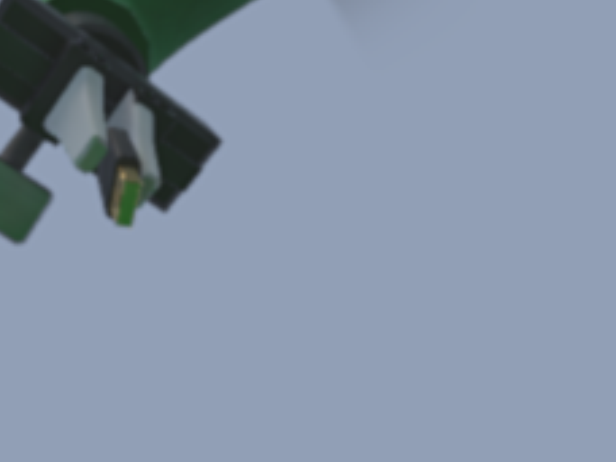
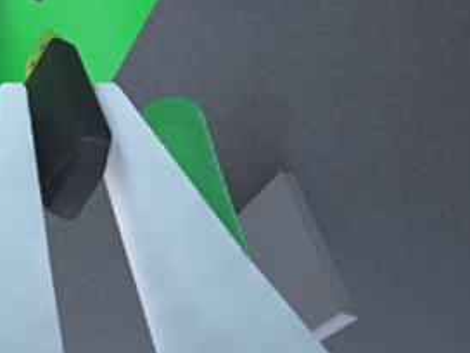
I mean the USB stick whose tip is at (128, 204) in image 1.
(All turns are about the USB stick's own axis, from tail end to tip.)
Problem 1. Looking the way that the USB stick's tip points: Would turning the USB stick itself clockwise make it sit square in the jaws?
No

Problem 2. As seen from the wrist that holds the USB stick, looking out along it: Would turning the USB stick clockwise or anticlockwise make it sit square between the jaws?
Anticlockwise

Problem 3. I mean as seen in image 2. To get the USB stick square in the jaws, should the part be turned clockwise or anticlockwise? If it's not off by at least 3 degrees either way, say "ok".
Anticlockwise
